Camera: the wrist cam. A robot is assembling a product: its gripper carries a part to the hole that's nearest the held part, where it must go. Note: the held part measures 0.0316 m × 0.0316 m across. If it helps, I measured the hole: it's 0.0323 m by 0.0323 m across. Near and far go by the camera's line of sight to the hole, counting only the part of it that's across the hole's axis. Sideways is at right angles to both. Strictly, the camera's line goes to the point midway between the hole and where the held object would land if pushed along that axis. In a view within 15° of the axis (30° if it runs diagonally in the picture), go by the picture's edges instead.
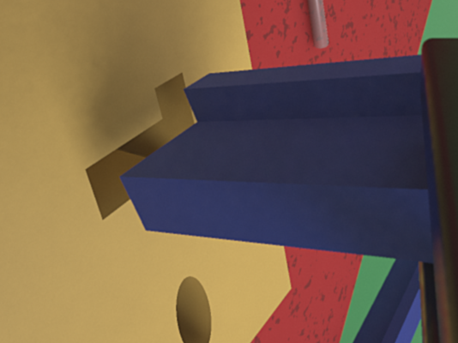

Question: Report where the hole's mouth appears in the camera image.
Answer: [149, 156]
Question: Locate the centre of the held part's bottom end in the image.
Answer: [183, 162]
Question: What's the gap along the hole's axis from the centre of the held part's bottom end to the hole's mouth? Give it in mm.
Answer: 14.4 mm
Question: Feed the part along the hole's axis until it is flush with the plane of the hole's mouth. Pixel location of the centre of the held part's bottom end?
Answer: [139, 150]
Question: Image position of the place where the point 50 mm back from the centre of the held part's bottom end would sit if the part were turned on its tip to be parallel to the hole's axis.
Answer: [371, 212]
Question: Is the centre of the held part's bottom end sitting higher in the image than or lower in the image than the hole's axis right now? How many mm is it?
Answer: higher, 0.8 mm
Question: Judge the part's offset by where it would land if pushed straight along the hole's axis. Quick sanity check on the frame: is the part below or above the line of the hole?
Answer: Above
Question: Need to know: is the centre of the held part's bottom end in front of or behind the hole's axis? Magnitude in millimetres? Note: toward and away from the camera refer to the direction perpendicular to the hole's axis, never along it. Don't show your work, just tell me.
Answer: in front, 3.8 mm
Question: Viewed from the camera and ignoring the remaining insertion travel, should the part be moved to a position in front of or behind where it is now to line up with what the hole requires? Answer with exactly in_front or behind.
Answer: behind
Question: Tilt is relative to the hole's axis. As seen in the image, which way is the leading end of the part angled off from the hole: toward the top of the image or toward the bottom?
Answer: bottom
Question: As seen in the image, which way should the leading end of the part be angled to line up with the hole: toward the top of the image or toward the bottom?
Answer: top
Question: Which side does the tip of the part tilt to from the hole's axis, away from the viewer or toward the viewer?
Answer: away
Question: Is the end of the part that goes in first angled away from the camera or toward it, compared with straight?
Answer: away
